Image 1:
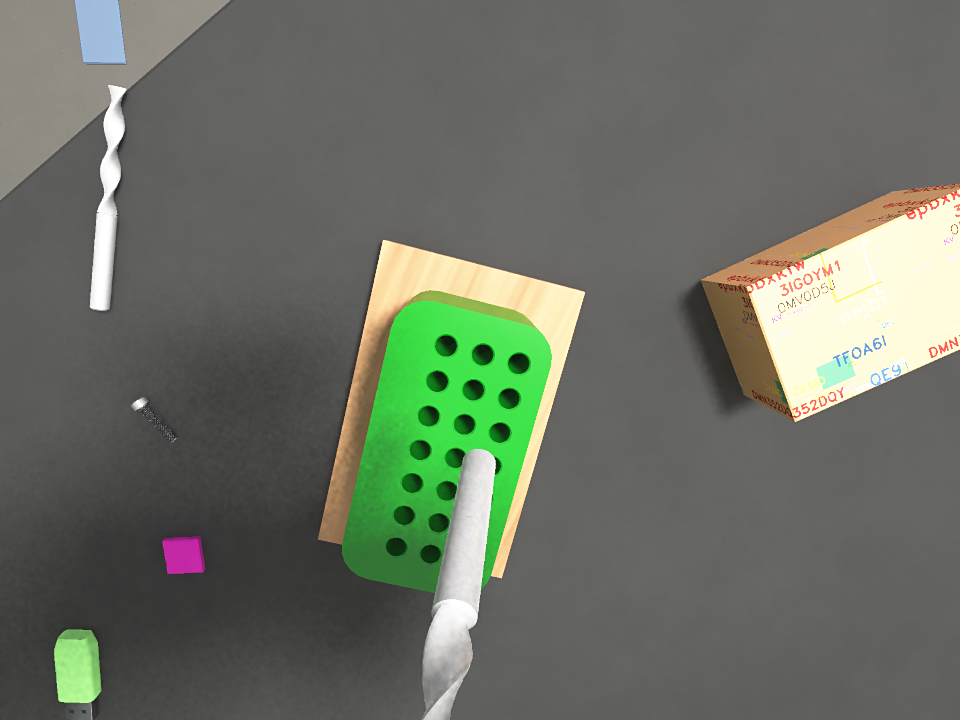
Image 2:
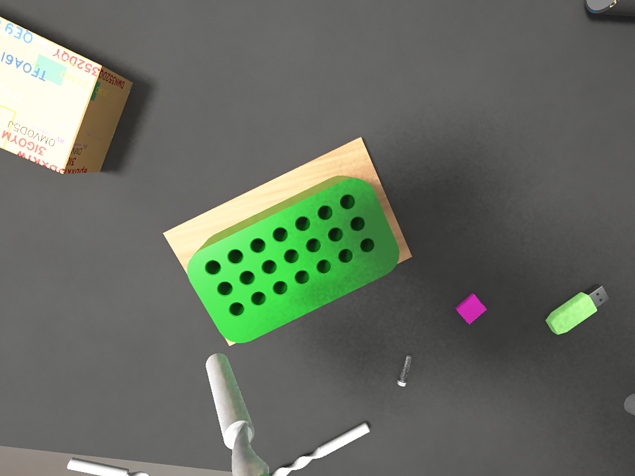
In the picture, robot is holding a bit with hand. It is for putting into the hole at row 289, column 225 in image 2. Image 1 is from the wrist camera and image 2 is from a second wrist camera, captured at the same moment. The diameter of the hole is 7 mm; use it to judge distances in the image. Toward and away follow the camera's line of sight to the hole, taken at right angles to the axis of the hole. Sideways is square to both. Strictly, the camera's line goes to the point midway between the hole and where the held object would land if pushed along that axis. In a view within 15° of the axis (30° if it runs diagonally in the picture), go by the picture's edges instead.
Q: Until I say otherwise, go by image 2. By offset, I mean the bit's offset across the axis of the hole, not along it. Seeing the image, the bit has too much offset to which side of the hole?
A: The right
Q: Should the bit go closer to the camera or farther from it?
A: Farther
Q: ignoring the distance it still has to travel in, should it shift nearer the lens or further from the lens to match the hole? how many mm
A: further from the lens, 4.2 mm
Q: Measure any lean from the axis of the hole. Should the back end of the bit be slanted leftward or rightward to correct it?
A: It should be slanted leftward.
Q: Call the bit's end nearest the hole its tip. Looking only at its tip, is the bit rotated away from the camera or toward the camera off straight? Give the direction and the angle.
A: Away from the camera, 9°
